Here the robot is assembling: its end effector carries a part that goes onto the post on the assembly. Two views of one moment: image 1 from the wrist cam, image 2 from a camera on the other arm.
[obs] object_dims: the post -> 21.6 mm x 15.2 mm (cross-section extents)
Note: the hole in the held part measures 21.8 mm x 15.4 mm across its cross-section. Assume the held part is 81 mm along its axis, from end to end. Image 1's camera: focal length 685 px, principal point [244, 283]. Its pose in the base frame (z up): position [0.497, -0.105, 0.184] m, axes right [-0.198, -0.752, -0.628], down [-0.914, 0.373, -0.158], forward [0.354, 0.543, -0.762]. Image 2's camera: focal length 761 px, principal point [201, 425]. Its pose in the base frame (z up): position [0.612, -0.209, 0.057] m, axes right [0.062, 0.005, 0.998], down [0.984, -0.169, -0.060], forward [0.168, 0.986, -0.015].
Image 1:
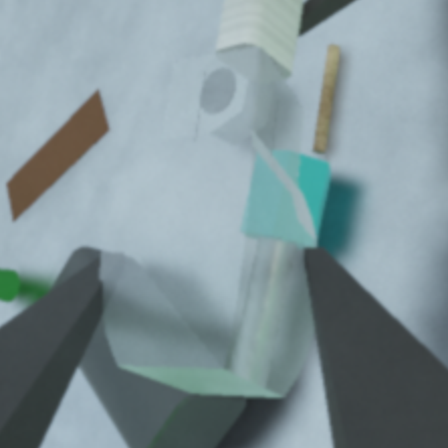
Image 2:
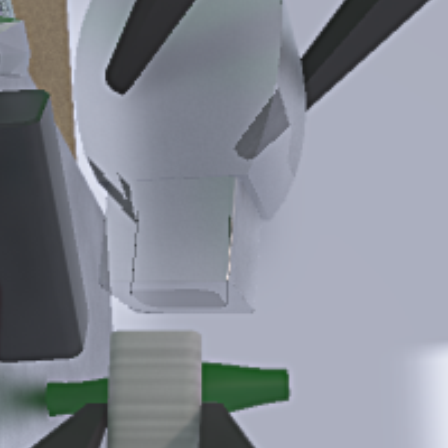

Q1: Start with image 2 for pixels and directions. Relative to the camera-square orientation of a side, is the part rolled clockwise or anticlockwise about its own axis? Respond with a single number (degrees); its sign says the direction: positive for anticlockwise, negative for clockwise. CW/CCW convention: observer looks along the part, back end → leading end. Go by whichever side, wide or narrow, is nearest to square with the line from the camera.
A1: -19
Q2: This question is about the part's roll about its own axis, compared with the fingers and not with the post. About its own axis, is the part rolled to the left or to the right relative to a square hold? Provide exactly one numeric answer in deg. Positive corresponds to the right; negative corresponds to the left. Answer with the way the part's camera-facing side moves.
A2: 22
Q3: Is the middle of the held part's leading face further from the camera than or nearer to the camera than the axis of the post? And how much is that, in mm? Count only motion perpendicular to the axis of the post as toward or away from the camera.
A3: 2.3 mm nearer
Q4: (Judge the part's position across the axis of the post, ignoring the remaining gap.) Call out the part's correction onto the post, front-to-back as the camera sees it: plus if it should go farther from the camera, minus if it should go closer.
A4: +2.3 mm
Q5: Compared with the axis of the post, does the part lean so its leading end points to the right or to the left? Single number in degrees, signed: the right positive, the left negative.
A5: -4
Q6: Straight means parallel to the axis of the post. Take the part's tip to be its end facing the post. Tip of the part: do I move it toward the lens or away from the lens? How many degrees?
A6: Toward the lens, 7°
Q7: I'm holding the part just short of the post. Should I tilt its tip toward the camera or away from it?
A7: Toward the camera.
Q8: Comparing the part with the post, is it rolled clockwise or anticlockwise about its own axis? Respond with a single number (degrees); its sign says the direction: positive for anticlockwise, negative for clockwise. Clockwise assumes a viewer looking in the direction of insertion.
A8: -15
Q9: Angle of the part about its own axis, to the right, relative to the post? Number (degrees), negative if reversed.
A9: -15
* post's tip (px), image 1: [254, 64]
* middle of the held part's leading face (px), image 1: [241, 88]
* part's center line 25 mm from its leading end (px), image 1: [231, 171]
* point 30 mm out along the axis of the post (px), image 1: [237, 165]
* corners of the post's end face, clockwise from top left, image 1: [209, 52], [250, 40], [297, 76], [256, 85]
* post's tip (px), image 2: [156, 341]
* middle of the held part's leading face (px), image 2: [179, 299]
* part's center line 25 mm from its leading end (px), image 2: [187, 199]
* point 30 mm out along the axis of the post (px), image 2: [159, 227]
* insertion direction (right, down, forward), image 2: [0.00, 0.97, -0.23]
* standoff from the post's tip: 10.0 mm
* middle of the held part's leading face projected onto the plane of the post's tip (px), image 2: [178, 338]
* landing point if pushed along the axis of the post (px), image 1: [247, 54]
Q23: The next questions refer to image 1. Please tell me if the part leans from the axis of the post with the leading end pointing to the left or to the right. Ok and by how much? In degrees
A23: 2° left
